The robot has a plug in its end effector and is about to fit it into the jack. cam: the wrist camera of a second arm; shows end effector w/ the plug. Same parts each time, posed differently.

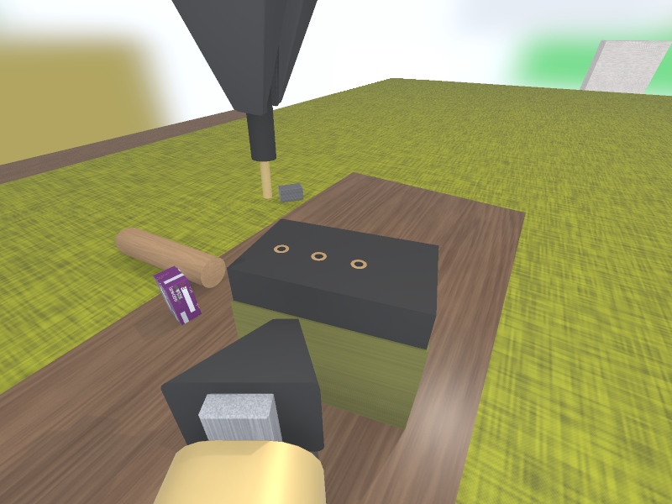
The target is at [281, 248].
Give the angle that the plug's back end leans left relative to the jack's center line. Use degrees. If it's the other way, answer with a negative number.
0
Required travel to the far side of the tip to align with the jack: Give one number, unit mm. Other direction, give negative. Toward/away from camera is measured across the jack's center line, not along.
0.1
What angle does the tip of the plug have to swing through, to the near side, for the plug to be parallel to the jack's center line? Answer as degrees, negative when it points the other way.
1
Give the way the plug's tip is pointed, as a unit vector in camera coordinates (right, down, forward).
[-0.03, 0.84, 0.54]

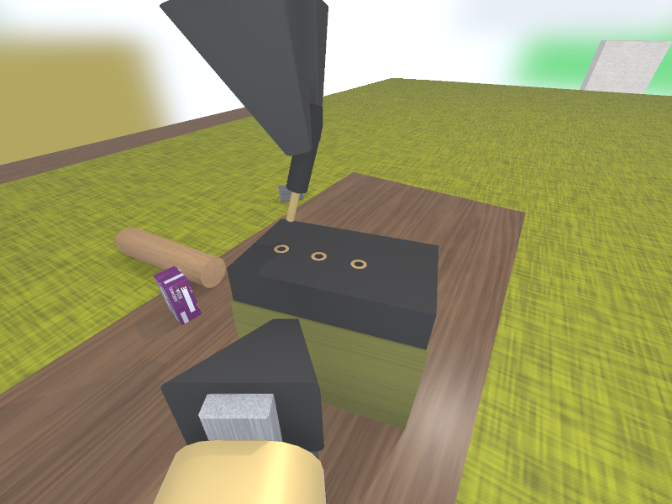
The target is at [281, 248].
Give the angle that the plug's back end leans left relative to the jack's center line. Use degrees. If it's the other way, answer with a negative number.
-14
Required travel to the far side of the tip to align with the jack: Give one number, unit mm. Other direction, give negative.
-8.4
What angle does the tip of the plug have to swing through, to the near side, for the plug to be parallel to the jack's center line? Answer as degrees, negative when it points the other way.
4
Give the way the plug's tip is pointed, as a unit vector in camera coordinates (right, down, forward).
[-0.27, 0.80, 0.54]

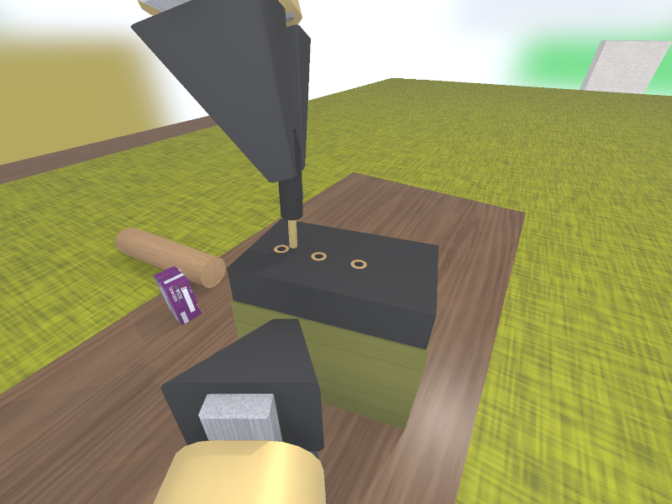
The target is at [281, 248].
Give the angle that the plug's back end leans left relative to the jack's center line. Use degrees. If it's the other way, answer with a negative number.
0
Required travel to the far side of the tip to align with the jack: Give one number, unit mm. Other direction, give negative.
2.0
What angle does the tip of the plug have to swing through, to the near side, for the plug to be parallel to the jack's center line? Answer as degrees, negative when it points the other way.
2
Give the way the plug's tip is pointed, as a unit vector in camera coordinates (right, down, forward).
[-0.04, 0.82, 0.56]

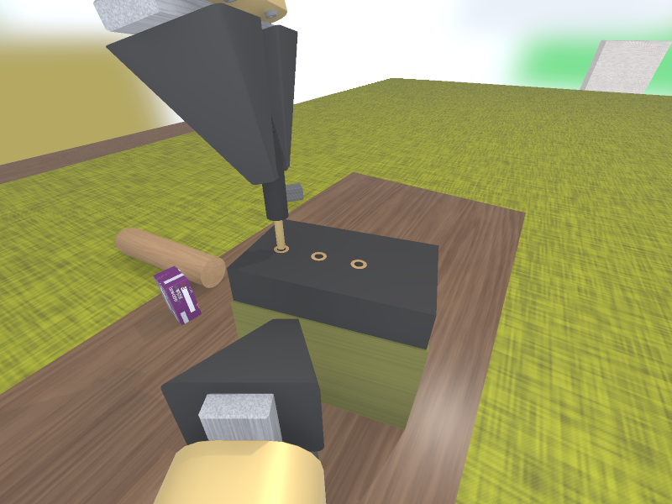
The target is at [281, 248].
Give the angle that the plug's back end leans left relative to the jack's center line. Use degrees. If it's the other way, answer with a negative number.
2
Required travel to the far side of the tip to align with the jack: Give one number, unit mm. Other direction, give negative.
0.0
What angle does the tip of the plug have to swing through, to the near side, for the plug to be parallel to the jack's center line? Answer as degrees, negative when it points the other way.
-1
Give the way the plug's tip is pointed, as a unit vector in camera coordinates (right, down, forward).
[0.01, 0.85, 0.52]

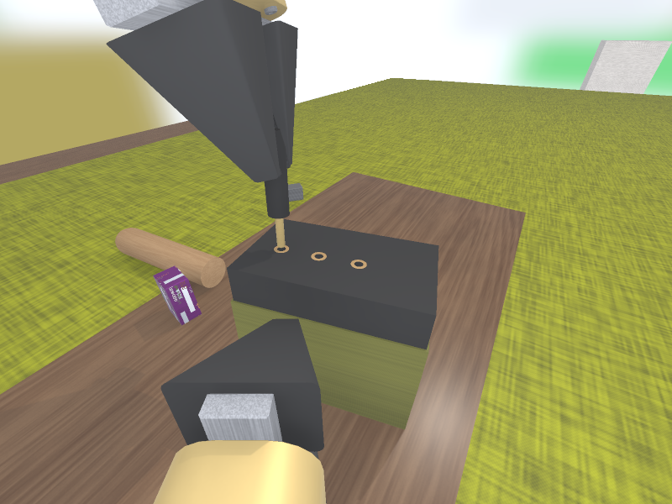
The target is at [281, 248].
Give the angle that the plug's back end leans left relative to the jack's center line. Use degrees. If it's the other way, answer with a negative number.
0
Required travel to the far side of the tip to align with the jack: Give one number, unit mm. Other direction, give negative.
0.0
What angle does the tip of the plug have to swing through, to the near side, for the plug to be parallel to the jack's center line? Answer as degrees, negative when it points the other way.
0
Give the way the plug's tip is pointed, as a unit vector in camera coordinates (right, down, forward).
[-0.03, 0.85, 0.53]

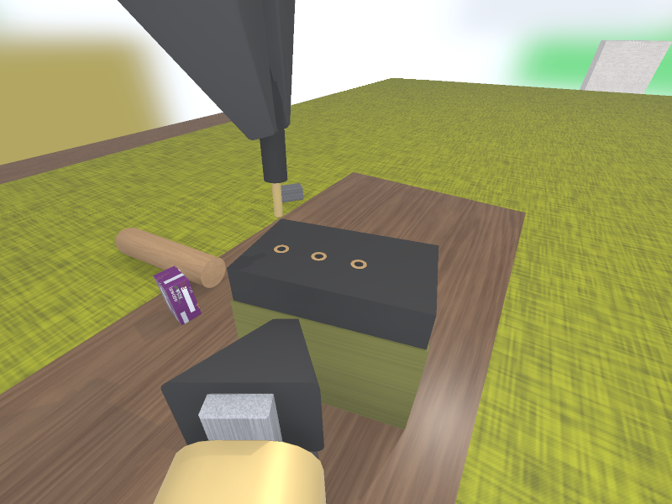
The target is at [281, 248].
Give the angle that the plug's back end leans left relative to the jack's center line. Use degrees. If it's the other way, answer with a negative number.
0
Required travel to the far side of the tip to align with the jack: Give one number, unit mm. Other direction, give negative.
0.0
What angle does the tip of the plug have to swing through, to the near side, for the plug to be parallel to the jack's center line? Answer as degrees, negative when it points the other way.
0
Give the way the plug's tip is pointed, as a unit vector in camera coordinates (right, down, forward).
[-0.03, 0.85, 0.53]

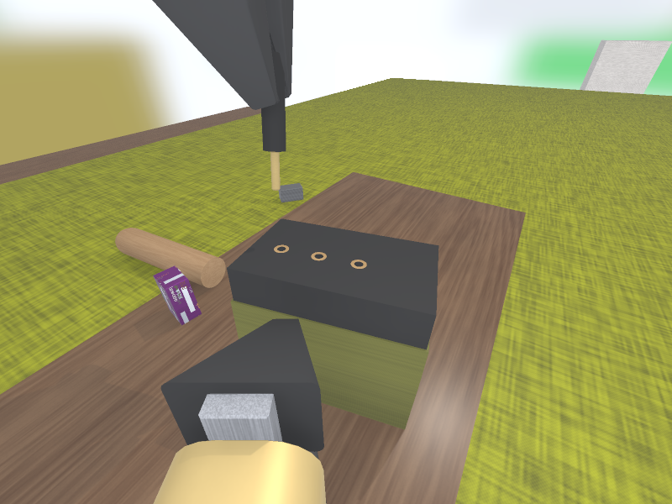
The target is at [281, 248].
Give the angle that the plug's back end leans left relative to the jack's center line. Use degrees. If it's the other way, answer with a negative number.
-3
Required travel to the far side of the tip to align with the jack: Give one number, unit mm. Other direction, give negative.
-8.3
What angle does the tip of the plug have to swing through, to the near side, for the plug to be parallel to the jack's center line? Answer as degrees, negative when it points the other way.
-8
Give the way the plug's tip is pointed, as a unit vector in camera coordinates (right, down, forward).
[-0.05, 0.91, 0.41]

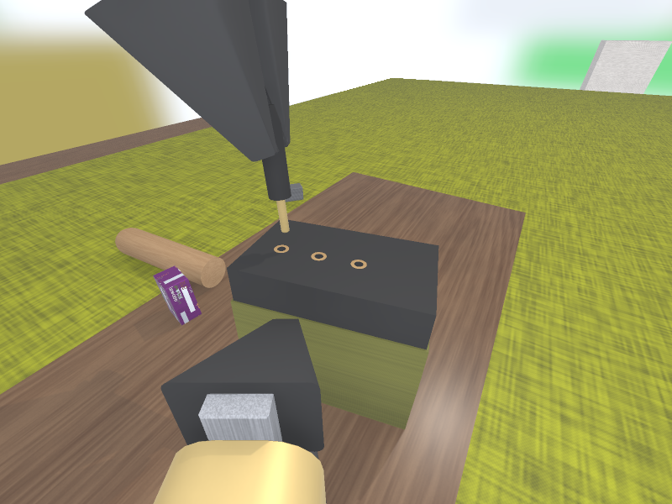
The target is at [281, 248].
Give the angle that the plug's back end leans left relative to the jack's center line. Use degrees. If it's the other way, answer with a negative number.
4
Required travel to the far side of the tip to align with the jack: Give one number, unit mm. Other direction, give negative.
1.2
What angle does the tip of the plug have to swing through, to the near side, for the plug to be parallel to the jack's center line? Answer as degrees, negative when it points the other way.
-2
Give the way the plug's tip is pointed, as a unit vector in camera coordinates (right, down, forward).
[0.05, 0.86, 0.51]
